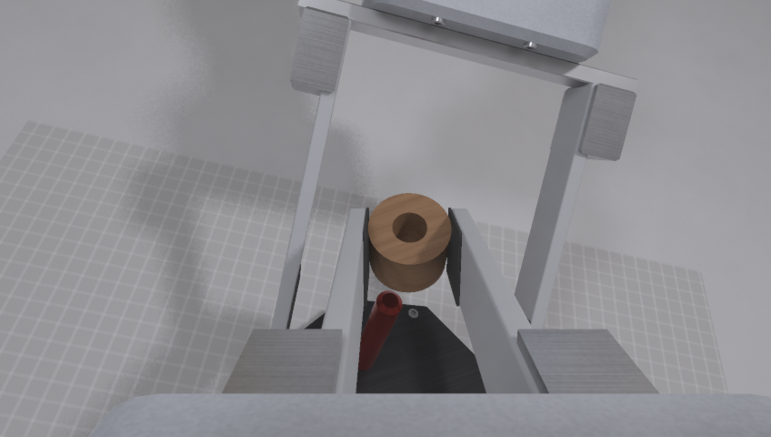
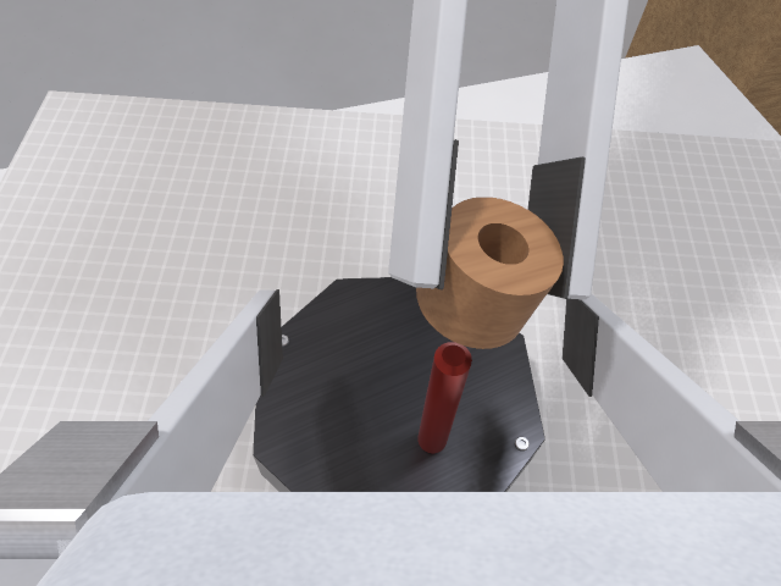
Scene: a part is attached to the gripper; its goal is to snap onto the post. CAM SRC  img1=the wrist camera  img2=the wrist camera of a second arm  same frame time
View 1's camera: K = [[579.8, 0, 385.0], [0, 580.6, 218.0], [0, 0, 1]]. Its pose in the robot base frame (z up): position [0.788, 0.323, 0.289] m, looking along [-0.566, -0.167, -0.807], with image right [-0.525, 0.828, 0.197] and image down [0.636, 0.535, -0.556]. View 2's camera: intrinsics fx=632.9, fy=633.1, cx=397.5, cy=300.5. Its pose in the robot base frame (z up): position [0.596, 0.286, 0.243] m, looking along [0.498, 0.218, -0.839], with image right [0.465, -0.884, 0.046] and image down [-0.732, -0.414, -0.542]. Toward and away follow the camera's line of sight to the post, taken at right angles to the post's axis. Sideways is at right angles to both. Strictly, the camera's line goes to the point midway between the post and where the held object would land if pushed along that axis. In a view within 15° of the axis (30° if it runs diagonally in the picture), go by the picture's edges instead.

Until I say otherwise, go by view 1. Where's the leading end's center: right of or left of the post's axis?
Left

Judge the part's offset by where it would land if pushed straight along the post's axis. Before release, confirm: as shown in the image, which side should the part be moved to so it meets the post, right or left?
Right

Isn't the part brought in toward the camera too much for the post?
No

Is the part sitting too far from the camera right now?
Yes

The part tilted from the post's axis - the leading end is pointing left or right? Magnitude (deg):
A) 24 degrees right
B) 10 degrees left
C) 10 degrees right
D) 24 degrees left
C

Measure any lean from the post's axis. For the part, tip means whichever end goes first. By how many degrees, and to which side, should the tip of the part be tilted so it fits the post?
10° to the left

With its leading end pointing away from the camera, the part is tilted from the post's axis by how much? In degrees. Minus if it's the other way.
7

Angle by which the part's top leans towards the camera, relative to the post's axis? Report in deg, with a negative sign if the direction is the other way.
7
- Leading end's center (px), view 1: x=407, y=258
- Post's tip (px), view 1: x=390, y=300
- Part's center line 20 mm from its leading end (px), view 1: x=409, y=228
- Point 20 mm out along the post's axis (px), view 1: x=401, y=276
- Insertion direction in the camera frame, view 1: [-0.20, 0.56, 0.81]
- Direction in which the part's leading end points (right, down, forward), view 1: [0.00, 0.53, 0.85]
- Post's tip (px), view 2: x=453, y=355
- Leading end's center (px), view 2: x=471, y=300
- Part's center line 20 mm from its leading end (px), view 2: x=502, y=245
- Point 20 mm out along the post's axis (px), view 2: x=463, y=317
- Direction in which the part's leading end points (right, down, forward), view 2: [-0.24, 0.58, 0.78]
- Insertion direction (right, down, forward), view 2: [-0.05, 0.54, 0.84]
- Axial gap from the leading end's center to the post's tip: 30.4 mm
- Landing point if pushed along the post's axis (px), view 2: x=455, y=360
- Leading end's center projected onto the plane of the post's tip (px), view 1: x=390, y=296
